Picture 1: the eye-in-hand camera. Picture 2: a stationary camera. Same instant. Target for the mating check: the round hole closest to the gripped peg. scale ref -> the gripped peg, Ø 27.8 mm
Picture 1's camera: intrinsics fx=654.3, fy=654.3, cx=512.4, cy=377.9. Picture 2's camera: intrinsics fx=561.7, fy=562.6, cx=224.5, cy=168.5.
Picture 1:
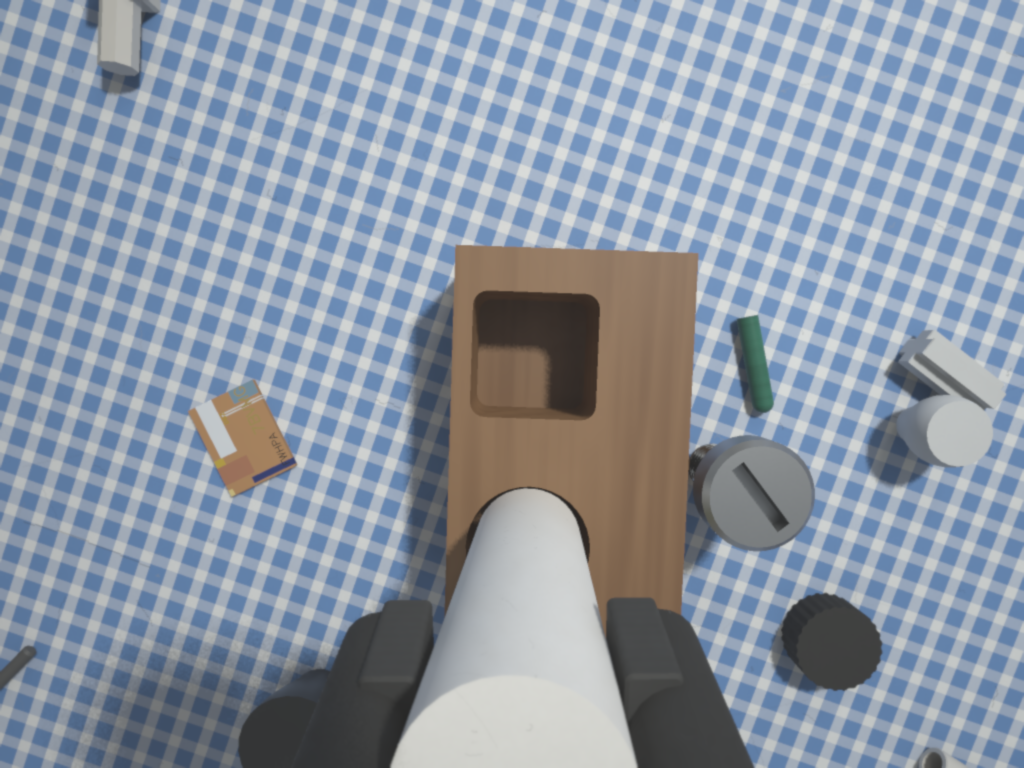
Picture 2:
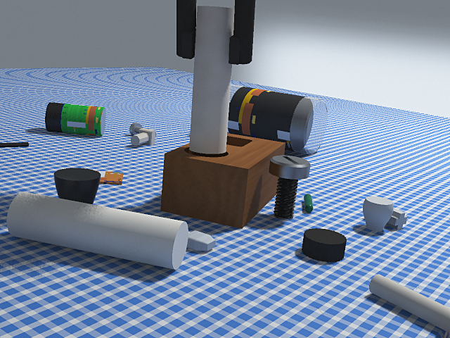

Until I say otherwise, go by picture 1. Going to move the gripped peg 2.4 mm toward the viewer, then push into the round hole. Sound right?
Not yet. That move goes the wrong way. Move the gripped peg 2.4 mm away from the viewer. Then push it straight in.
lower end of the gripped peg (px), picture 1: (528, 540)
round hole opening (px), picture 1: (527, 548)
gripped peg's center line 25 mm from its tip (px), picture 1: (526, 570)
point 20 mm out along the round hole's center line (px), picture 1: (529, 574)
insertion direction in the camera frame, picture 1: [0.00, -0.05, 1.00]
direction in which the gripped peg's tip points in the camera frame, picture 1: [0.04, -0.03, 1.00]
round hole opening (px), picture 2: (206, 151)
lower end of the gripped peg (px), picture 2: (207, 150)
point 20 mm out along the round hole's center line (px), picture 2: (208, 125)
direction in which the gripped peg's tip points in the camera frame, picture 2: [-0.07, 0.97, 0.22]
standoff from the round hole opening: 0.7 mm
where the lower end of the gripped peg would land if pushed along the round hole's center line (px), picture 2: (207, 151)
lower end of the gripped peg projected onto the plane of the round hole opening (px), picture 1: (528, 539)
